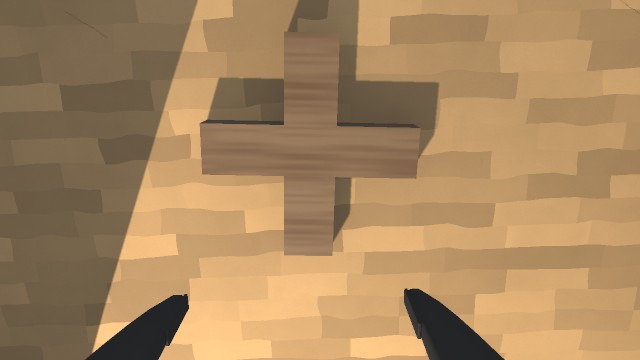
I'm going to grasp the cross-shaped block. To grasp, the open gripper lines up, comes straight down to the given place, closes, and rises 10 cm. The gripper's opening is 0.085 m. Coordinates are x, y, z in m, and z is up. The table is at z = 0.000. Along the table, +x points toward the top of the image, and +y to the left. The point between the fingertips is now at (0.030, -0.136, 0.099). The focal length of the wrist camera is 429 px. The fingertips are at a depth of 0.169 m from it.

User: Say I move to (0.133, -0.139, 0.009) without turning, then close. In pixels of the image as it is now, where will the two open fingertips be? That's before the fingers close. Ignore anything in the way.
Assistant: (227, 39) and (386, 35)

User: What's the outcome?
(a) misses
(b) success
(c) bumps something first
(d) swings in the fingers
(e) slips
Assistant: b
